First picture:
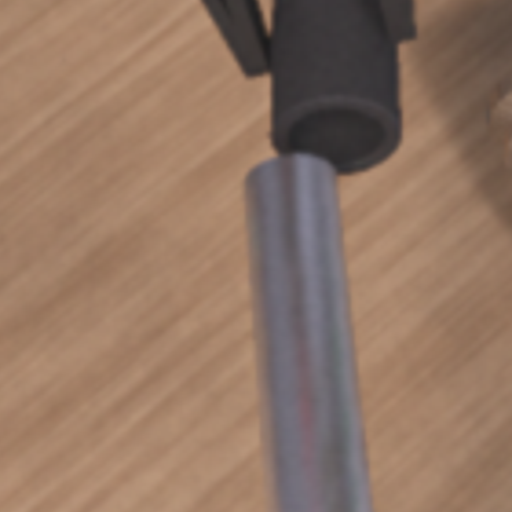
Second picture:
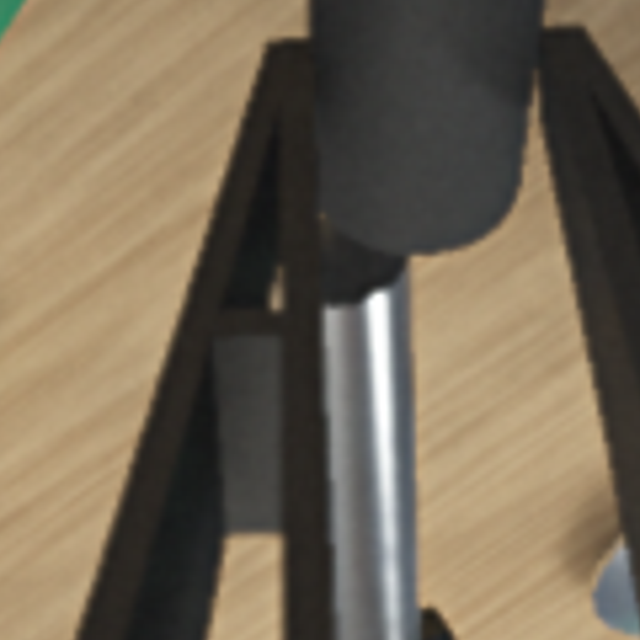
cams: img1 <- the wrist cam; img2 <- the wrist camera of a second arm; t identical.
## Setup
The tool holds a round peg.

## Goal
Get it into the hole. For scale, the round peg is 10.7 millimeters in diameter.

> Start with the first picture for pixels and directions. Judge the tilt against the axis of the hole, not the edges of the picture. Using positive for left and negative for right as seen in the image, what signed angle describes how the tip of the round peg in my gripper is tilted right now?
5°
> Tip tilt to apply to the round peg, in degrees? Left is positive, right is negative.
-5°
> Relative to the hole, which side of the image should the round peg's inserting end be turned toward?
Right
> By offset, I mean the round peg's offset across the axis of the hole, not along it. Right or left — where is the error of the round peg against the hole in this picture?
Left
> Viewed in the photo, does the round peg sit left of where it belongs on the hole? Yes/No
Yes
